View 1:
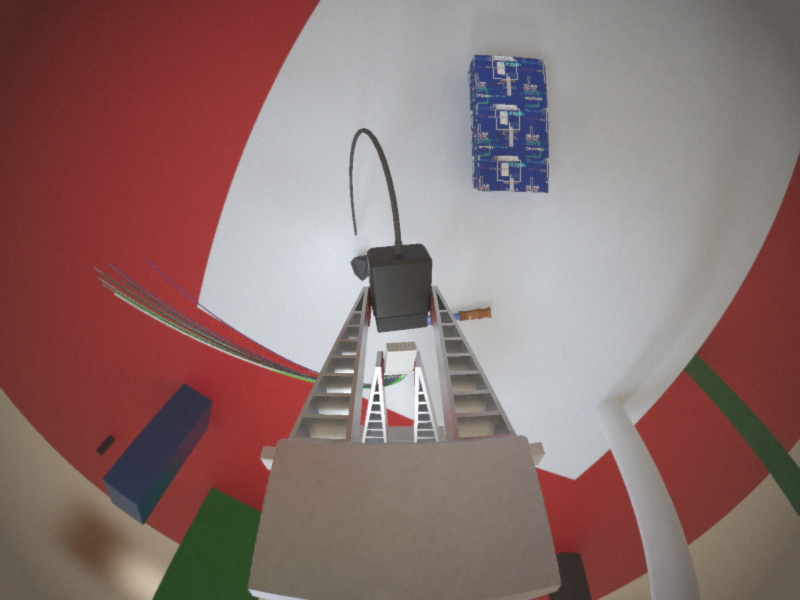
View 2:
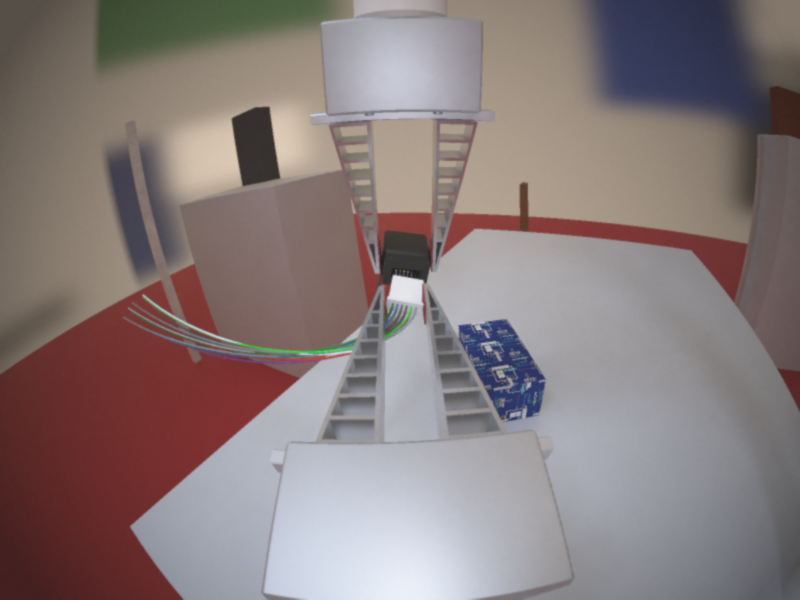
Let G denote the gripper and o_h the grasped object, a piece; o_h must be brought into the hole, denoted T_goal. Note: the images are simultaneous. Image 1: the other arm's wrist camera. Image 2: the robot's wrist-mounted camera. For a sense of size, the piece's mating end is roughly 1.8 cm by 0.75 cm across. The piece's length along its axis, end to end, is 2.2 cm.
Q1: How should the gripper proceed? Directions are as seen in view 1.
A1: Tilt the piece's rear end 7° to the right and 5° nearer to the camera, pivoting on its leading end. Shift the piece 4.5 mm further from the camera. Then push it straight in.
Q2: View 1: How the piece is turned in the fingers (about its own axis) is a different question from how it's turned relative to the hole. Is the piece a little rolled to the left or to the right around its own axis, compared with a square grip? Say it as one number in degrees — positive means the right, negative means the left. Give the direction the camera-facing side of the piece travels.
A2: 11
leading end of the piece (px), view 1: (401, 346)
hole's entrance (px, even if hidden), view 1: (400, 320)
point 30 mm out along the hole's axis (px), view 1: (401, 358)
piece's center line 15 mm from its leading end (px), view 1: (399, 362)
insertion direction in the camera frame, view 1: [-0.02, -0.83, -0.55]
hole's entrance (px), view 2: (405, 274)
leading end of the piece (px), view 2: (407, 282)
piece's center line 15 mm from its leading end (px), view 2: (405, 299)
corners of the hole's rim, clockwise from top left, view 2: (392, 267), (421, 270), (419, 281), (390, 278)
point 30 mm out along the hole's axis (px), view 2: (407, 302)
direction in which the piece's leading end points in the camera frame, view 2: [0.10, -0.66, 0.75]
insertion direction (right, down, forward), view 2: [-0.02, -0.59, 0.81]
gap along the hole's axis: 16.0 mm
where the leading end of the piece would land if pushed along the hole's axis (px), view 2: (406, 268)
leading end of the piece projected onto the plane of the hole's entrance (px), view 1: (401, 325)
